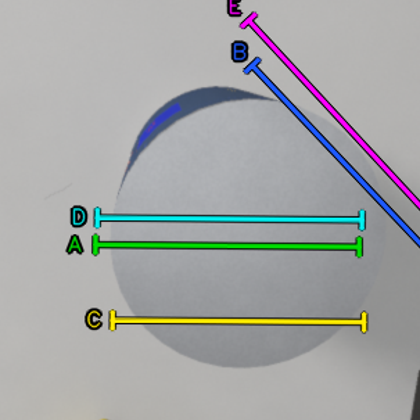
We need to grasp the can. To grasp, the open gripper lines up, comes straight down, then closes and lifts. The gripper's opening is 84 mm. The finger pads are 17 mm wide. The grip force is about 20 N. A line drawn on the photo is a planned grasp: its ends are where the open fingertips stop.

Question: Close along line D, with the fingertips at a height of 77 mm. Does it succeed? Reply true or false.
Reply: true
